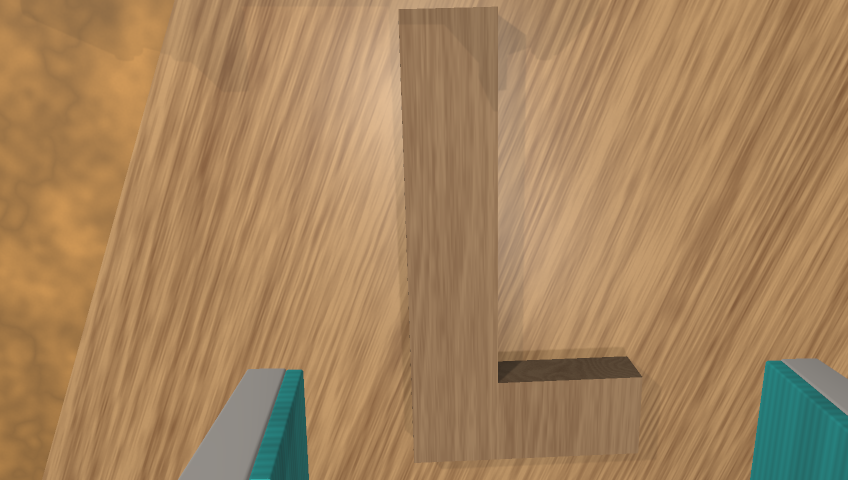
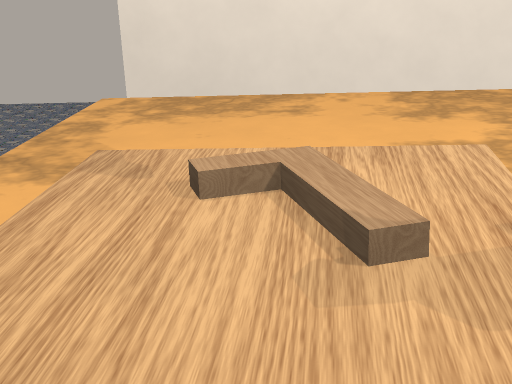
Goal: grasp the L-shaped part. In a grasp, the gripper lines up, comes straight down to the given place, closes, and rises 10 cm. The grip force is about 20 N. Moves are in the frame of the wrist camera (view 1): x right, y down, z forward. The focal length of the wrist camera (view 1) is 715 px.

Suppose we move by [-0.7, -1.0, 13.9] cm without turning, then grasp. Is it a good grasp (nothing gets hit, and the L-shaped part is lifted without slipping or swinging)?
Yes
